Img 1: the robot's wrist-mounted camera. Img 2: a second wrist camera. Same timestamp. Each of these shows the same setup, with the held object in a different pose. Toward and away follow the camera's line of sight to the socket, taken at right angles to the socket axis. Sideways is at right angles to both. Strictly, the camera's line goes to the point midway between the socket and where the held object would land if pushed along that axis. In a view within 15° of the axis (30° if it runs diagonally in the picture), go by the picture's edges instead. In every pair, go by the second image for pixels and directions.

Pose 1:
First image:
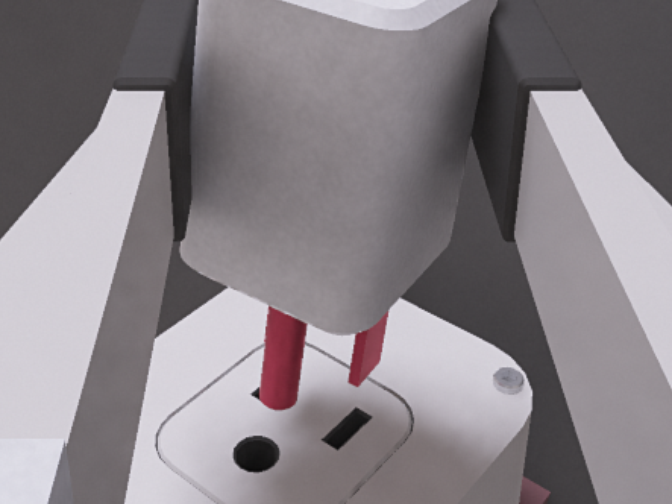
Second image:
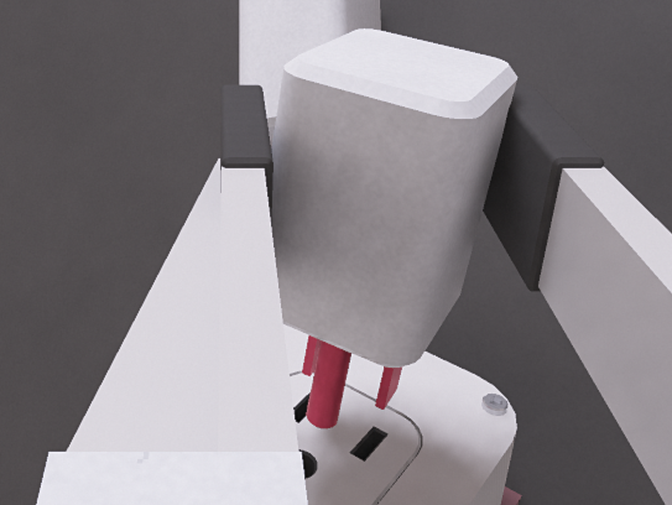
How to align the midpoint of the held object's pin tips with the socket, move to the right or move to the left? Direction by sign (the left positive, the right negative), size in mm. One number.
2
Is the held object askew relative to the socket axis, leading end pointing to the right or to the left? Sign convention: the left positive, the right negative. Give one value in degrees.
6

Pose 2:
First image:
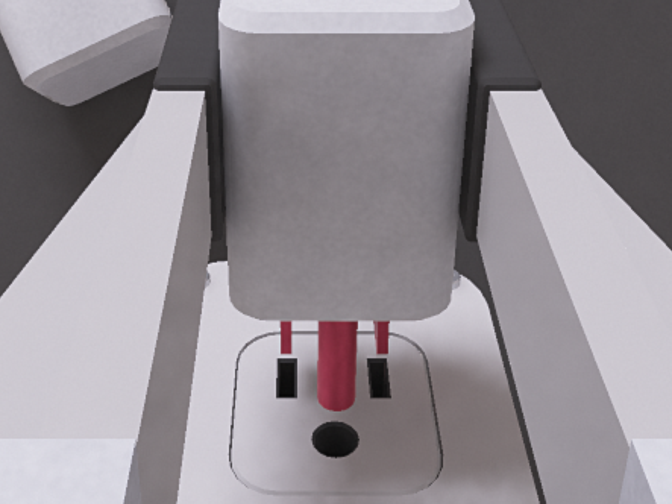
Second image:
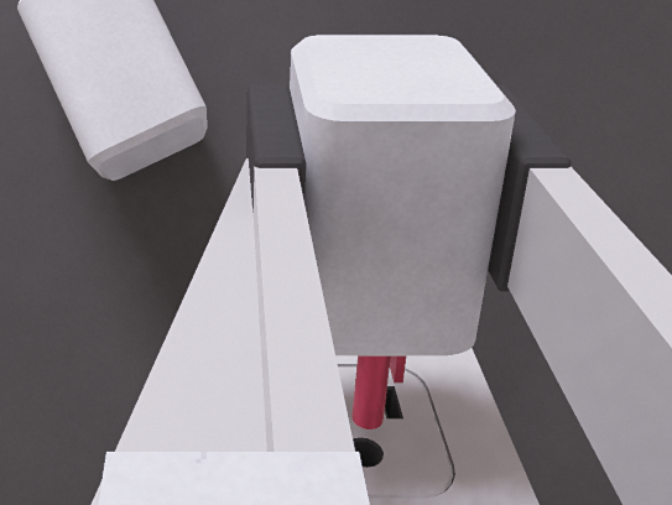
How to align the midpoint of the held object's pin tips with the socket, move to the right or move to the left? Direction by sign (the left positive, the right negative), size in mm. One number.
0
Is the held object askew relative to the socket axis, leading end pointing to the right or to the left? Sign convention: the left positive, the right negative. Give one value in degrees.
0

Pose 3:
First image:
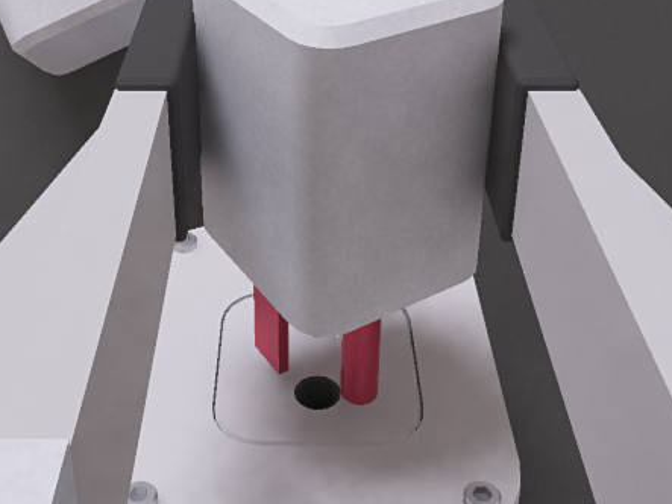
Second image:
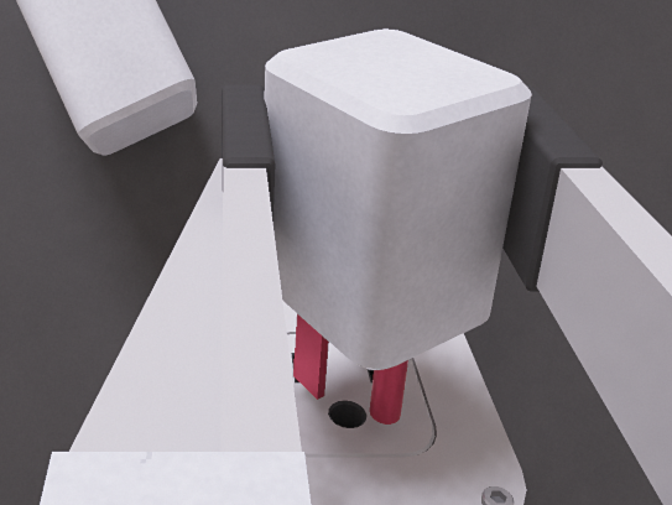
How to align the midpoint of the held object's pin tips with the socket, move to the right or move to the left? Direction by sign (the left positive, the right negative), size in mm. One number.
3
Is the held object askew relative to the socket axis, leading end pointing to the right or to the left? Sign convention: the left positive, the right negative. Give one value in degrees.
0

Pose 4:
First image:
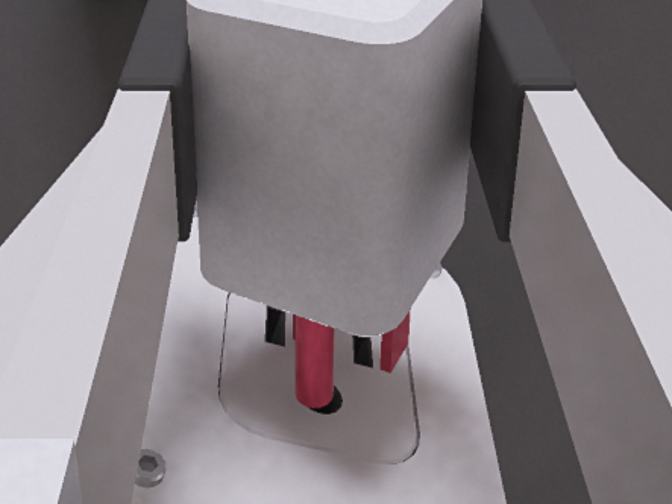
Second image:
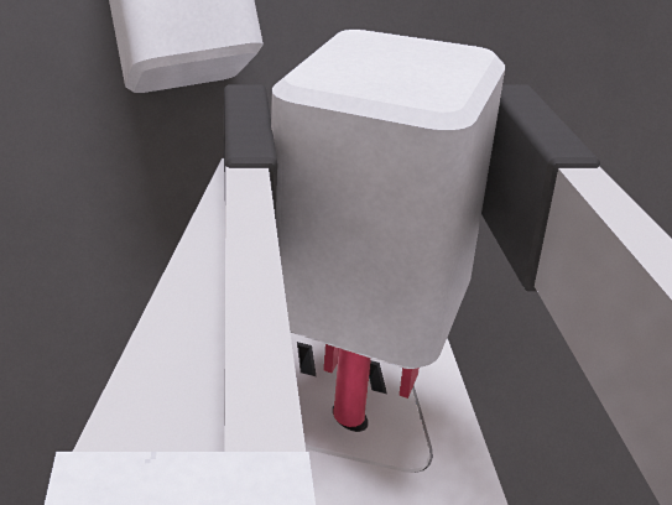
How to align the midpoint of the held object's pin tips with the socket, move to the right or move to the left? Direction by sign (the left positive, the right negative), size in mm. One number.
2
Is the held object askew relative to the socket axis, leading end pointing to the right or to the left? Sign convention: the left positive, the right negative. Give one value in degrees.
-17
